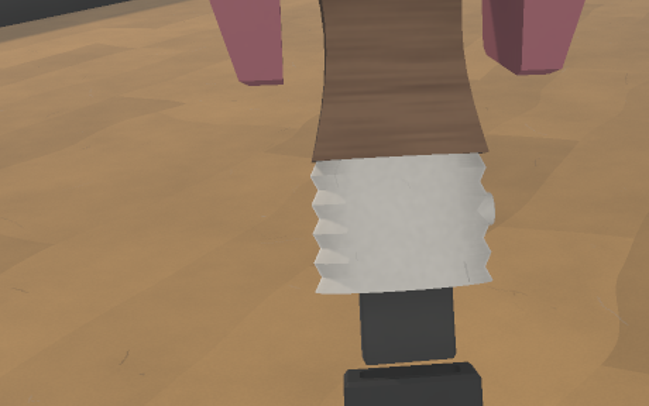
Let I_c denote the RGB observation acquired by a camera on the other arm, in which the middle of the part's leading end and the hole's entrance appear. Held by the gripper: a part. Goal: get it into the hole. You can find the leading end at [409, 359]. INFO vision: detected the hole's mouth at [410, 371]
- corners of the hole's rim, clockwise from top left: [359, 371], [458, 364], [463, 372], [359, 379]
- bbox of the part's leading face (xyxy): [363, 353, 455, 365]
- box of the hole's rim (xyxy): [359, 364, 463, 379]
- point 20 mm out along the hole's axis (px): [399, 149]
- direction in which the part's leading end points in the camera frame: [0.06, 0.99, -0.10]
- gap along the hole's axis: 0.8 mm
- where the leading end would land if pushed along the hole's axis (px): [409, 368]
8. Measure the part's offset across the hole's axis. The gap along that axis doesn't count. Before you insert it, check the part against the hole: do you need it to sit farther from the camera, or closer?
Closer
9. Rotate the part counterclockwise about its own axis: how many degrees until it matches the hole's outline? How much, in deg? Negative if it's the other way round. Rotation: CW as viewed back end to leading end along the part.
-3
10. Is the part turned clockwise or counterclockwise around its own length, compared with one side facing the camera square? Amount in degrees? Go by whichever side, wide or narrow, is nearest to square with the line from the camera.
counterclockwise, 7 degrees
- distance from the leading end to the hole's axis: 1.4 mm
